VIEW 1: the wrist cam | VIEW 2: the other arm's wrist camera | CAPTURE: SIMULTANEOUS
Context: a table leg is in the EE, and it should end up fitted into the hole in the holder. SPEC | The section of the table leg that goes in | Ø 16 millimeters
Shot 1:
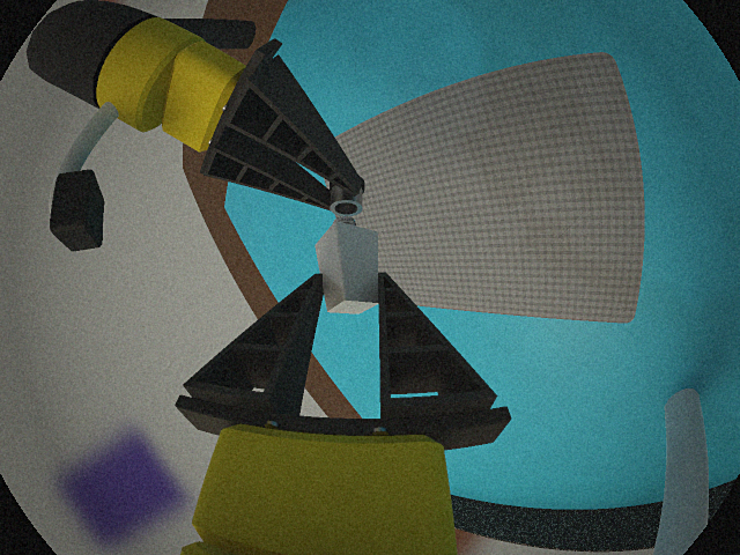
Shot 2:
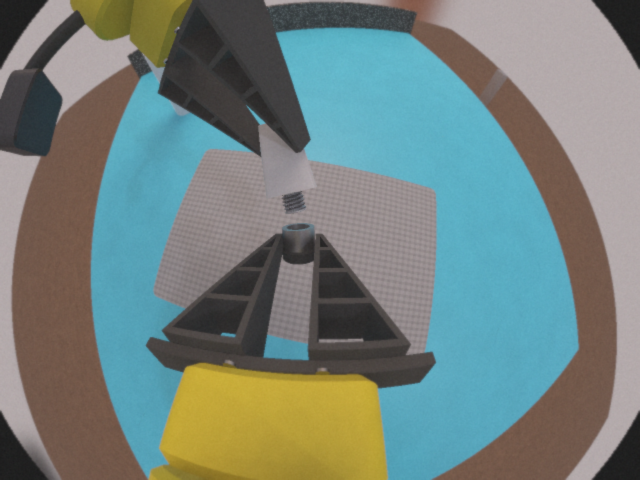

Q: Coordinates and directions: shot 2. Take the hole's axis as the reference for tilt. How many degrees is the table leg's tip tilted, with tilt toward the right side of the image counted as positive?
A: 9°
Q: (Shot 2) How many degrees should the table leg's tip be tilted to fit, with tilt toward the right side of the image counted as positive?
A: -9°
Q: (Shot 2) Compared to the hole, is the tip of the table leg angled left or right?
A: Right.
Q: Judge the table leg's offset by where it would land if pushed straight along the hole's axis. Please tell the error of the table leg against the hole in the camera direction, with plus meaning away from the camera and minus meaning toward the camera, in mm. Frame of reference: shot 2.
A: -1.8 mm
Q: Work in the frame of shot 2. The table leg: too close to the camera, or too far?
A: Too close
